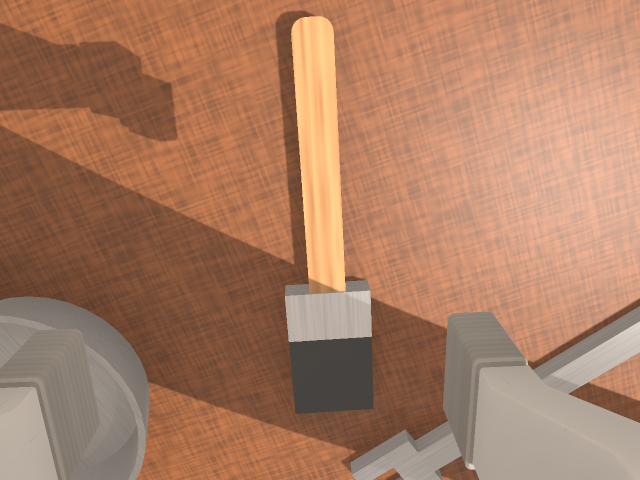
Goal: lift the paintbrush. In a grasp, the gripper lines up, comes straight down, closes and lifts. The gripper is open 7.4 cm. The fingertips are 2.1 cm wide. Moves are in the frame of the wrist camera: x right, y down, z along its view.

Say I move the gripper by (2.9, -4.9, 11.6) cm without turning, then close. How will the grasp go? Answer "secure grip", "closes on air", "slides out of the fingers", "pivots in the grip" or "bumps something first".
closes on air

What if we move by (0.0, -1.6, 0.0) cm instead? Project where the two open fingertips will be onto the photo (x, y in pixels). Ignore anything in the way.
(92, 302) and (444, 287)
